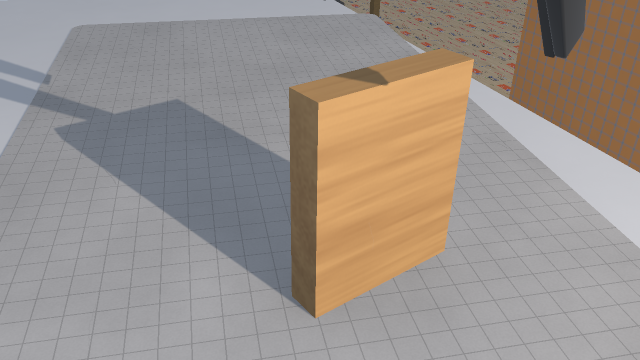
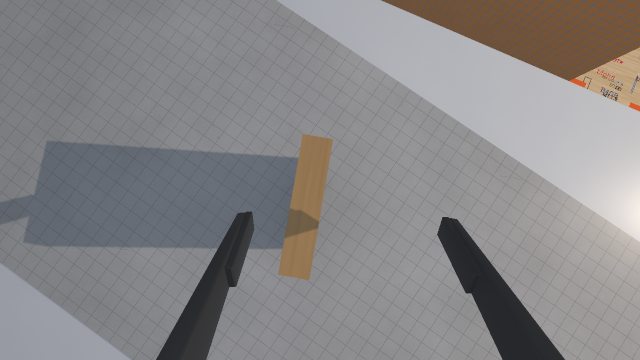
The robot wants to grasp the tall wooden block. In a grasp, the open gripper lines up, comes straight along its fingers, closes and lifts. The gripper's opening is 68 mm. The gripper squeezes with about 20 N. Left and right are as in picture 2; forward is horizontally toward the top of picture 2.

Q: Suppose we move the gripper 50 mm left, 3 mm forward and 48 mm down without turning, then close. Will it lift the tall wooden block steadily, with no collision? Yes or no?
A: No

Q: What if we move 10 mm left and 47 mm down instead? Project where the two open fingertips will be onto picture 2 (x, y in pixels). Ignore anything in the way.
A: (255, 213) and (384, 217)
